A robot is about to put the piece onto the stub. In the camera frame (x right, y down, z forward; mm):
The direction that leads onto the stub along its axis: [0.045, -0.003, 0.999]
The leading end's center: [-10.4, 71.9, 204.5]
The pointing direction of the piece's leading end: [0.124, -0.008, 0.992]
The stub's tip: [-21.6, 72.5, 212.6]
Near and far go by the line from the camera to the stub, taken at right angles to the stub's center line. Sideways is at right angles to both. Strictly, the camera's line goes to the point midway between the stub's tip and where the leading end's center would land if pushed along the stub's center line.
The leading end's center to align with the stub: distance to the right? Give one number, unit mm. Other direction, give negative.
-10.6
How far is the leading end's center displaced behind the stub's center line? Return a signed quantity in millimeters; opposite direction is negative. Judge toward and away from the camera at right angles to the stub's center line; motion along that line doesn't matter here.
-4.3
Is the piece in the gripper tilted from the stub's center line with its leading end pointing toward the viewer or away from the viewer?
Toward
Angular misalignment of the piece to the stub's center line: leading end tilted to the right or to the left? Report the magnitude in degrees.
4 deg right
